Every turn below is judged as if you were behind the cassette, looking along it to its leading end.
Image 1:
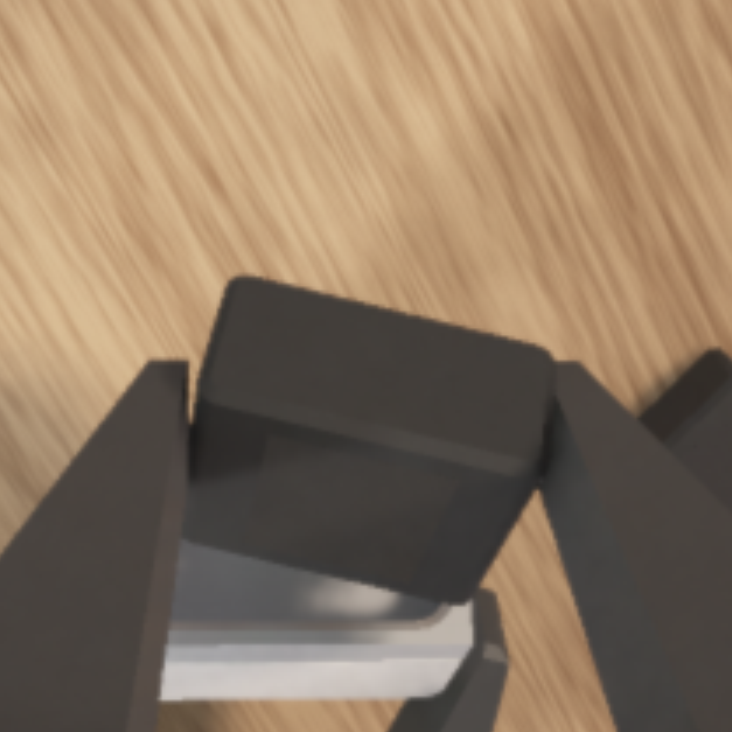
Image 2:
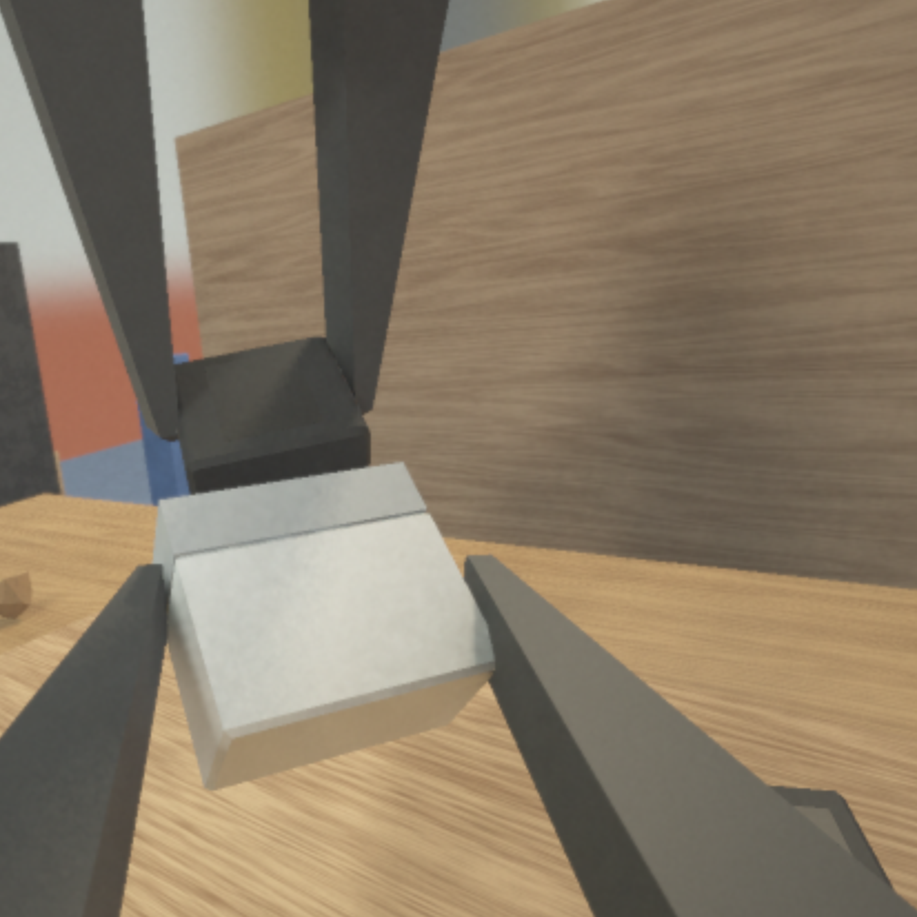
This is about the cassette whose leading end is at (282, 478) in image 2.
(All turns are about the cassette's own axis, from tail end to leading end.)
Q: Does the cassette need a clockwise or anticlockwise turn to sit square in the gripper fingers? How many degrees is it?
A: anticlockwise, 11°
